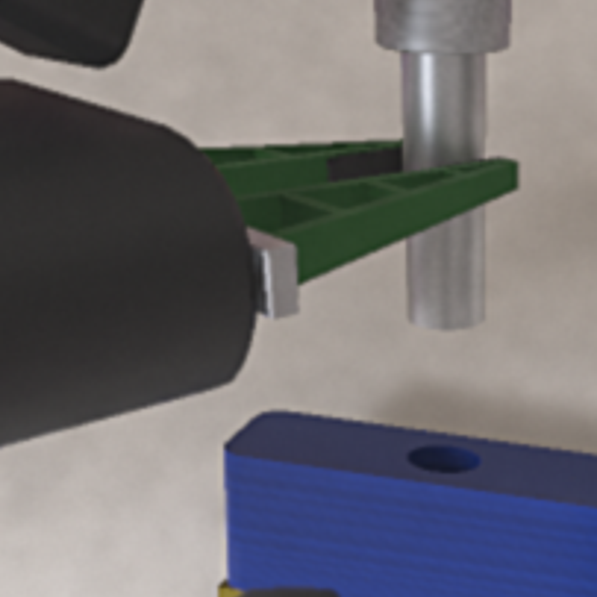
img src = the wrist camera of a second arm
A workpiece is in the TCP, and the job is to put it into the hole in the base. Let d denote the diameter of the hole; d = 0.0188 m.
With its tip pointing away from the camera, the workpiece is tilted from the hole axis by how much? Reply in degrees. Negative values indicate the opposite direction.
3
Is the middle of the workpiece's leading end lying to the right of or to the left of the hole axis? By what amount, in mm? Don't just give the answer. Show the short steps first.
Tip at (446, 317), hole at (444, 458)
Gap along the axis ≈ 36.3 mm
Pushed straight in, it lands at (438, 459)
Its miss has a component of 5.4 px to the left
Scale that way ≈ 3.99 px/mm
Offset = 5.4 / 3.99 = 1.4 mm
Answer: 1.4 mm left
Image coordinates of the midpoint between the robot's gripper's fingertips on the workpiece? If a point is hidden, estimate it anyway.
(471, 162)
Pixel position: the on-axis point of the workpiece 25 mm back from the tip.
(445, 211)
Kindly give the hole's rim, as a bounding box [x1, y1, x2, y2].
[407, 445, 481, 473]
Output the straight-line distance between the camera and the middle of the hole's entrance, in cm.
32.2 cm
